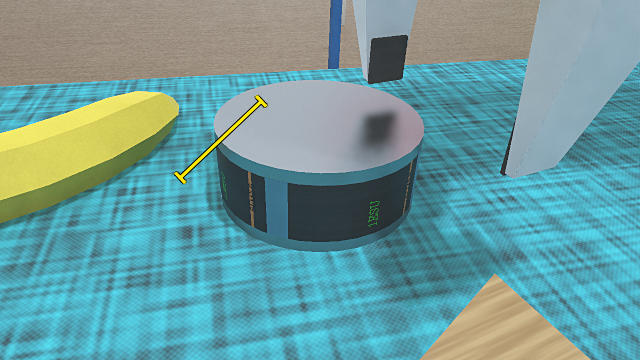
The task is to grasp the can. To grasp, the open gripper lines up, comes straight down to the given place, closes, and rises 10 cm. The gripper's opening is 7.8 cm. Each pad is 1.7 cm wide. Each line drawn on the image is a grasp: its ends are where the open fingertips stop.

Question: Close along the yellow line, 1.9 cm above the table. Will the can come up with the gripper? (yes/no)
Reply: no
